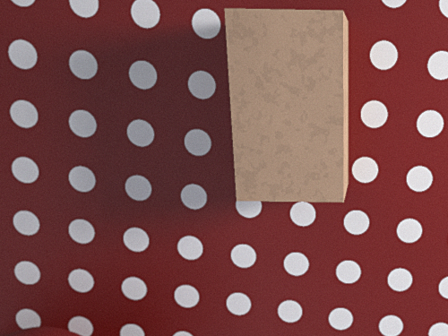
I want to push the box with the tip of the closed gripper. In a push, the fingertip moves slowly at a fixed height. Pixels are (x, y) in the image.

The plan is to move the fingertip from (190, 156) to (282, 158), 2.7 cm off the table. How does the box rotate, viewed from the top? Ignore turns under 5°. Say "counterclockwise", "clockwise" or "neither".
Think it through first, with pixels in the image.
In the image, it goes mostly right.
The center of mass is at (294, 107).
The push's line passes below the center of mass.
Pushing right, below the center of mass, turns it counterclockwise.
Answer: counterclockwise
